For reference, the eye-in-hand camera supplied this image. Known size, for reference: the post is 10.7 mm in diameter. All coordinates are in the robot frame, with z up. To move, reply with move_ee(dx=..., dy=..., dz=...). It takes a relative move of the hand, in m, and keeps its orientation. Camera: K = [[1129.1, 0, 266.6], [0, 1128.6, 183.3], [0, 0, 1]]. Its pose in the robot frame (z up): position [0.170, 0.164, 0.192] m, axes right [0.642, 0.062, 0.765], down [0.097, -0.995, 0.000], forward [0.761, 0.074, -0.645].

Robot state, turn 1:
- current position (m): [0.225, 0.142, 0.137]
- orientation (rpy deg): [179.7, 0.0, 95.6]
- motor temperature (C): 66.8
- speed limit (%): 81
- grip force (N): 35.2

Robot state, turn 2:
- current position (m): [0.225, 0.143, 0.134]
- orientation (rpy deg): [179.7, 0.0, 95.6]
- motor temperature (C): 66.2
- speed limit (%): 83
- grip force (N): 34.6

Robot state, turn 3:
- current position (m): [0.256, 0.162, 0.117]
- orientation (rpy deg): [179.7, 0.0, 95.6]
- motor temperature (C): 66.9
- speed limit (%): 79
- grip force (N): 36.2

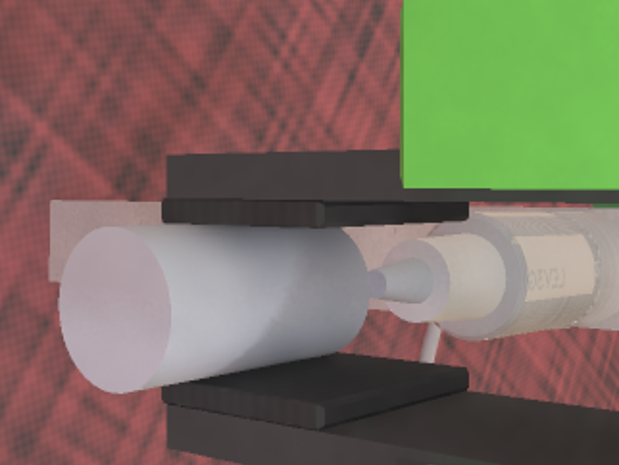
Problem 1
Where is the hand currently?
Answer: [0.256, 0.162, 0.117]

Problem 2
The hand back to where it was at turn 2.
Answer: move_ee(dx=-0.031, dy=-0.019, dz=0.017)

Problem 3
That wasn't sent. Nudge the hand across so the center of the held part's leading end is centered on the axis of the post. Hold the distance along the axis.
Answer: move_ee(dx=0.000, dy=0.000, dz=0.001)

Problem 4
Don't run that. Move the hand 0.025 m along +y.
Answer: move_ee(dx=0.000, dy=0.025, dz=0.000)
